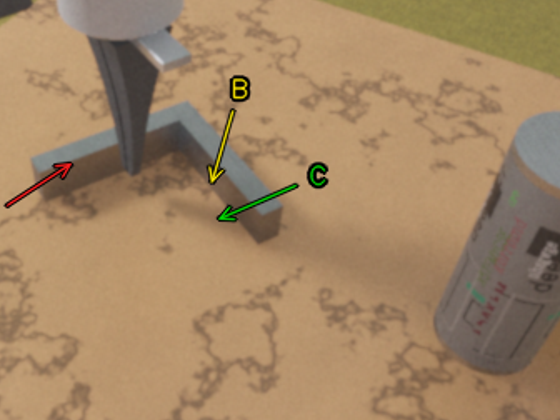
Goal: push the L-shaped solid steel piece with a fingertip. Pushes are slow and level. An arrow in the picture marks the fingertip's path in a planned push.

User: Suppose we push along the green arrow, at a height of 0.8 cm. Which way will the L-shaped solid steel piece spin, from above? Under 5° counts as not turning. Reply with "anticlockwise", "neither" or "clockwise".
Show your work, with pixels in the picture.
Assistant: The push goes from [296, 185] to [220, 218].
In the picture, it goes mostly left.
The center of mass is at [166, 161]. Projected to the push's height, it's at [166, 167].
The push's line passes below the center of mass.
Pushing left, below the center of mass, turns it clockwise.
Answer: clockwise
